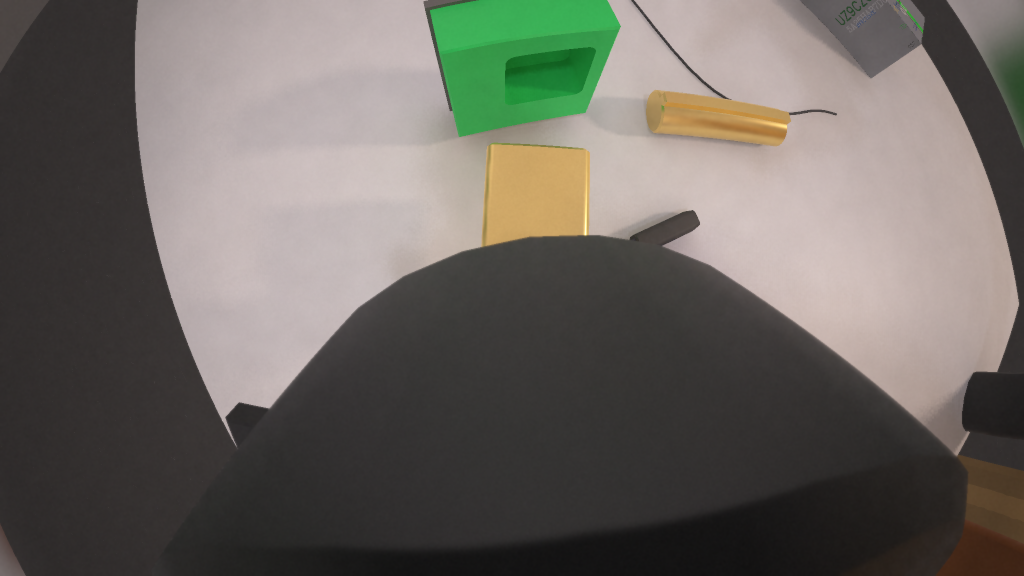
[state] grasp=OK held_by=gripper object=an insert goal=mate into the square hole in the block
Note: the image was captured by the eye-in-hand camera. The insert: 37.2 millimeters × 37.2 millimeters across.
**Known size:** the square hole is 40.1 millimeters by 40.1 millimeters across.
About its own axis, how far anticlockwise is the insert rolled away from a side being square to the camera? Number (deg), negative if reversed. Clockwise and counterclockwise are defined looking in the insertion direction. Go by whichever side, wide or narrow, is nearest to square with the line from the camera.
-4

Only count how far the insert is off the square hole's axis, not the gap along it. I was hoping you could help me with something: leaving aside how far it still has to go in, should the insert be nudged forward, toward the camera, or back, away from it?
back

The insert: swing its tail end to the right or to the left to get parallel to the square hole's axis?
Right
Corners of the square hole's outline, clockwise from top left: (505,58), (598,46), (581,93), (504,106)
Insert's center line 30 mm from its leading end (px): (533,234)
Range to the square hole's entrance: 18.7 cm
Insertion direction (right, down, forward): [-0.24, -0.97, 0.06]
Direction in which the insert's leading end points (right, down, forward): [0.04, -1.00, 0.01]
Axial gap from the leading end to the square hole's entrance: 42.9 mm
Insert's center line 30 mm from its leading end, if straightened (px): (555,231)
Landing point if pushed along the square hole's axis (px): (510,75)
